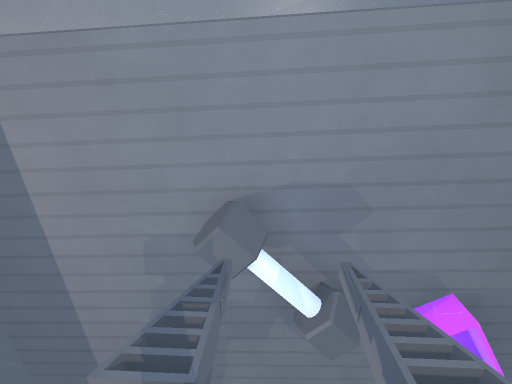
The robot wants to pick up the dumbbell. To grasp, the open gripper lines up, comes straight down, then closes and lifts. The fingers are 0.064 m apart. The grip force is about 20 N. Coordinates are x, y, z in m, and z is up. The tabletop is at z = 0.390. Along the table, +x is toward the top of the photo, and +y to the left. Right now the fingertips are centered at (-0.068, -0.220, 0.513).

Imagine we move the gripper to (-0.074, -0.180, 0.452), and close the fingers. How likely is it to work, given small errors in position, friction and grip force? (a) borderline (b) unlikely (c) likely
b

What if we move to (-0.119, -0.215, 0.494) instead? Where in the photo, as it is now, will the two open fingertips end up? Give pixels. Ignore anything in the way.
(231, 306) and (318, 309)

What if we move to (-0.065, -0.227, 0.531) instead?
(239, 283) and (362, 287)

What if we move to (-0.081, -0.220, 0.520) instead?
(231, 291) and (339, 295)

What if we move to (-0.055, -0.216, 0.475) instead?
(232, 217) and (321, 219)

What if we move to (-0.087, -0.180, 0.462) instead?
(192, 245) and (270, 246)

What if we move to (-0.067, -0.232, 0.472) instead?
(255, 231) and (342, 233)

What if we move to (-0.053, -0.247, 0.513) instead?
(277, 246) and (390, 248)

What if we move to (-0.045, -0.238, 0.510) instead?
(261, 232) and (374, 235)
